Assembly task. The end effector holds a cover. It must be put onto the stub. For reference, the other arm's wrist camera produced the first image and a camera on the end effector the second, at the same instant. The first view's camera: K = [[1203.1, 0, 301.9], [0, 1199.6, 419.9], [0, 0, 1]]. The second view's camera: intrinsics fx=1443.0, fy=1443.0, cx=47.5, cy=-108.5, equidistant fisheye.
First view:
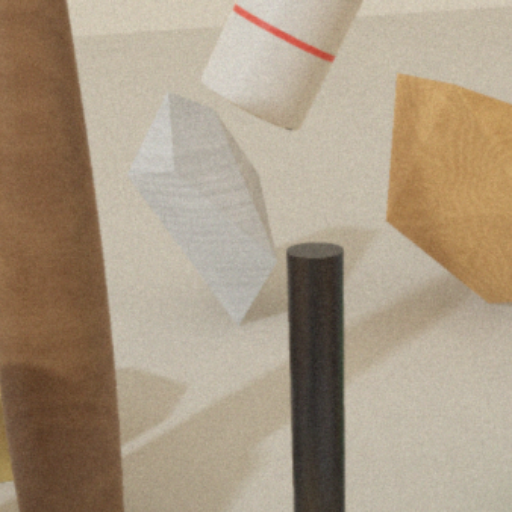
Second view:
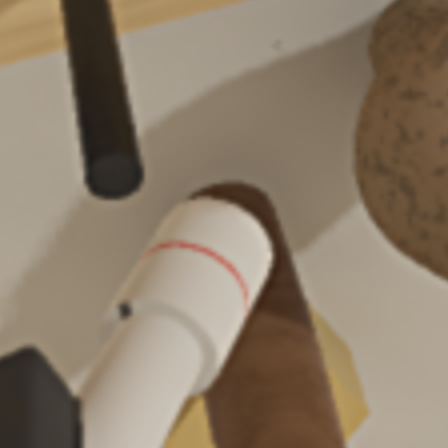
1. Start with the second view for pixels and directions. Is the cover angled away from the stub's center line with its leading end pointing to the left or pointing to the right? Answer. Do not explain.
Right

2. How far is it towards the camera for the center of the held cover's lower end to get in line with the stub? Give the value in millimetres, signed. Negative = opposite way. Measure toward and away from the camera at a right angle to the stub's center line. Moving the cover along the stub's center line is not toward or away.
-4.1

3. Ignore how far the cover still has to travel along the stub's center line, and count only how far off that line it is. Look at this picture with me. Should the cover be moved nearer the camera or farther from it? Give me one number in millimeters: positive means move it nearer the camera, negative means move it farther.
-4.1 mm

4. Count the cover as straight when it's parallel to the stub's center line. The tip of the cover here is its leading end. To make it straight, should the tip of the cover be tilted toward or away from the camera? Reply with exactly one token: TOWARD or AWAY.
TOWARD

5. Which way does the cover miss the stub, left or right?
right

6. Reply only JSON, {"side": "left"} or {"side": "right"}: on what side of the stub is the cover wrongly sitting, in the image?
{"side": "right"}
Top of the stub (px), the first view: (315, 249)
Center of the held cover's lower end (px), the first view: (249, 106)
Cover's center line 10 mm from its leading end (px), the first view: (287, 27)
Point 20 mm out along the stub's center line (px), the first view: (312, 94)
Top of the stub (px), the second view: (114, 177)
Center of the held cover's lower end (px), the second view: (216, 245)
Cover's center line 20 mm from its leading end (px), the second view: (154, 355)
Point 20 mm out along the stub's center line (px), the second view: (132, 288)
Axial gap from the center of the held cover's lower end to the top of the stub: 20.1 mm
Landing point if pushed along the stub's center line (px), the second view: (190, 136)
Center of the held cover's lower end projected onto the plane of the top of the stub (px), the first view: (256, 269)

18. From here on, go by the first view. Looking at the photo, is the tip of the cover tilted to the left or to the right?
To the left.

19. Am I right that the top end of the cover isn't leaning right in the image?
No
